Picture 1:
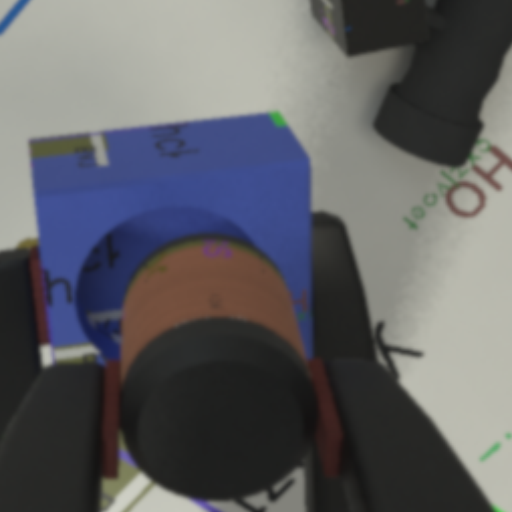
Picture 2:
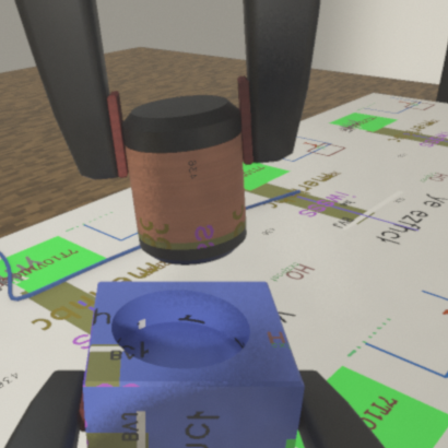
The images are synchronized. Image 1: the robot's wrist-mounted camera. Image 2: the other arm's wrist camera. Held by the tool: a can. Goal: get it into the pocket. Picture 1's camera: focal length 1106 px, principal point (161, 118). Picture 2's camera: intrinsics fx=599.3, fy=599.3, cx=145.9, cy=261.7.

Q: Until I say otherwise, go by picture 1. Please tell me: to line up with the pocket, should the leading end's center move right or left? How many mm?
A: 4.3 mm left
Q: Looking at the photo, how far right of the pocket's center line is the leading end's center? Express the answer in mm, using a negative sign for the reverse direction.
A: 4.3
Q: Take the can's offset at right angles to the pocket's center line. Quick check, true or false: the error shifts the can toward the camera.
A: True
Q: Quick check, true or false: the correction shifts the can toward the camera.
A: False
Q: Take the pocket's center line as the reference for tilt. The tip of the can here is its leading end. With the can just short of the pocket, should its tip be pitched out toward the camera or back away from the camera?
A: Out toward the camera
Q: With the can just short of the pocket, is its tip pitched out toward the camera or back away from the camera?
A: Back away from the camera
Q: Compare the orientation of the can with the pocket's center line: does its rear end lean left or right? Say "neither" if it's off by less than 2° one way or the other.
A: Left
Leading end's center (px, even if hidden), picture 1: (205, 300)
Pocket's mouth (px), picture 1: (171, 293)
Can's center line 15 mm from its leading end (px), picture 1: (212, 361)
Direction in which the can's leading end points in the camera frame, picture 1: [-0.02, -0.34, 0.94]
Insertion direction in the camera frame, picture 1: [-0.15, -0.37, 0.92]
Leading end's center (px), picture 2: (193, 245)
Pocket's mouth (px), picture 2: (180, 325)
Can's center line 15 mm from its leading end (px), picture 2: (186, 176)
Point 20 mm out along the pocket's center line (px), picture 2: (183, 239)
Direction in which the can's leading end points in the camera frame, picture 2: [0.13, 0.89, 0.43]
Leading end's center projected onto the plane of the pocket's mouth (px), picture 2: (190, 306)
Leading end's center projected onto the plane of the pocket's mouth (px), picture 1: (186, 247)
